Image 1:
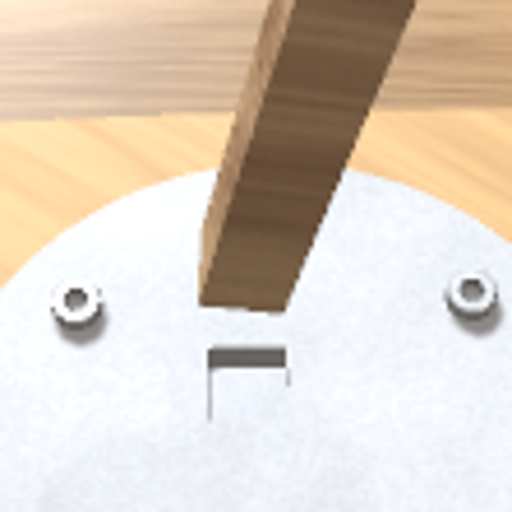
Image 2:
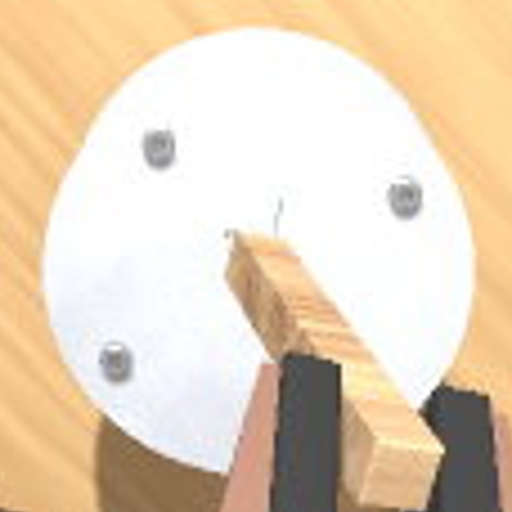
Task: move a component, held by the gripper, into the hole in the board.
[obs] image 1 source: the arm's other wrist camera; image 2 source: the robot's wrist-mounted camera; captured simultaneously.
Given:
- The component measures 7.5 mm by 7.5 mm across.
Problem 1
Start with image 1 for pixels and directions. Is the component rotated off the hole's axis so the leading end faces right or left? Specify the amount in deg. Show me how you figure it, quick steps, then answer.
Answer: Leading end at [241, 273]
30 mm back along its center line: [313, 70]
If it were straight, that would be at [229, 69]
The difference has a component of 84.1 px right
At about 14.24 px/mm, that's 84.1 / 14.24 = 5.9 mm
Its rear end leans asin(5.9 / 30) = 11° that way, so its leading end points left
Answer: Left, 11 deg
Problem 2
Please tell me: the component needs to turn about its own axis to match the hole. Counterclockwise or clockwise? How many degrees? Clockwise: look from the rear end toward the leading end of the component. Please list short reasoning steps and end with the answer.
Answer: Across its leading end, its midline runs from [198, 269] to [283, 278]
Matched to the hole, that would run from [198, 271] to [283, 276]
So it's rolled about 2° clockwise
Answer: Counterclockwise, 2 deg
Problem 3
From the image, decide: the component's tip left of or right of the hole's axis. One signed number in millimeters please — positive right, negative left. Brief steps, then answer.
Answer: Leading end at [241, 273], hole at [247, 383]
Gap along the axis ≈ 22.5 mm
Pushed straight in, it lands at [247, 383]
Its miss has a component of 0.0 px right
Scale that way ≈ 10.04 px/mm
Offset = 0.0 / 10.04 = 0.0 mm
Answer: 0.0
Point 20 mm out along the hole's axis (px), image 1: [242, 287]
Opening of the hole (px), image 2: [253, 219]
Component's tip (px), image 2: [253, 257]
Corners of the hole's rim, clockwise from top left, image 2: [233, 190], [282, 200], [272, 247], [223, 237]
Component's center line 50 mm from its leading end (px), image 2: [339, 385]
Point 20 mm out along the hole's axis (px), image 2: [253, 252]
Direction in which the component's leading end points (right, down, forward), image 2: [-0.27, -0.15, 0.95]
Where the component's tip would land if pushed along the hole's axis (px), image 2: [253, 219]
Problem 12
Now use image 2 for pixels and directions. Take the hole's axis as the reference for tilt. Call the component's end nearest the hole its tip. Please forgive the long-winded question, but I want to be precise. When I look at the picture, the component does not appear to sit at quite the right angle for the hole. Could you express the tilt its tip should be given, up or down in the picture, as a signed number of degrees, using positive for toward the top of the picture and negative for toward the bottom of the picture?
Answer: -2°
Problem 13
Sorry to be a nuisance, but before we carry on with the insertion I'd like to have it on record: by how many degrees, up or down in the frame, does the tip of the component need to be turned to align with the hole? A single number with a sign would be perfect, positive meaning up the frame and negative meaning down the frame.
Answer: -2°
